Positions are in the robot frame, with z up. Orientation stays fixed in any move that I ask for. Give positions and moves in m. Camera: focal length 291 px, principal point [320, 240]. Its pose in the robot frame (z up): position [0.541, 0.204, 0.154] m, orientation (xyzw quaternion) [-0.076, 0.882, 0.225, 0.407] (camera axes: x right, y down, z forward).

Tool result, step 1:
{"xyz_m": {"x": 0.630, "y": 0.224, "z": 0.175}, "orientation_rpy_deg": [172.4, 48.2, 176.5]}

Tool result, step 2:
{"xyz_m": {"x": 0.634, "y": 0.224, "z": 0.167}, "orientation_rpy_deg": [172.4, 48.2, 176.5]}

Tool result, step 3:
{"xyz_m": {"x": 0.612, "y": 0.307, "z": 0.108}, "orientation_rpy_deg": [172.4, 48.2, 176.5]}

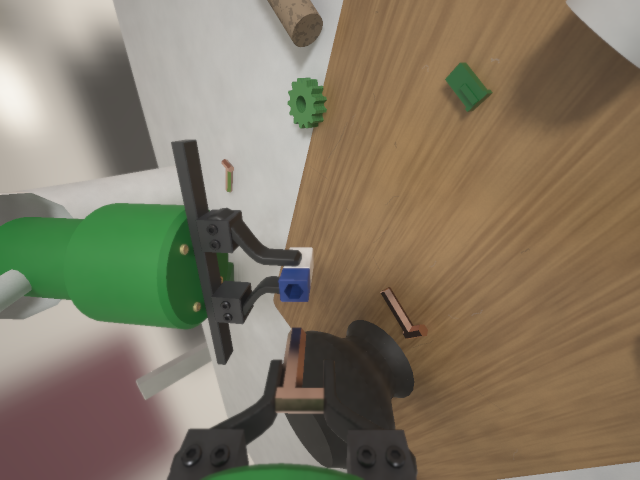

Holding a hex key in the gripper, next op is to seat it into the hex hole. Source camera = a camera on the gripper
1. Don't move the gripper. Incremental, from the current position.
{"x": 0.000, "y": 0.000, "z": 0.000}
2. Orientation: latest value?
[172.4, 48.2, 176.5]
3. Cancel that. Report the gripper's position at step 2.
{"x": 0.634, "y": 0.224, "z": 0.167}
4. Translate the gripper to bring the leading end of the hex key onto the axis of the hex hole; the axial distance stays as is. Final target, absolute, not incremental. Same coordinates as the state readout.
{"x": 0.613, "y": 0.287, "z": 0.108}
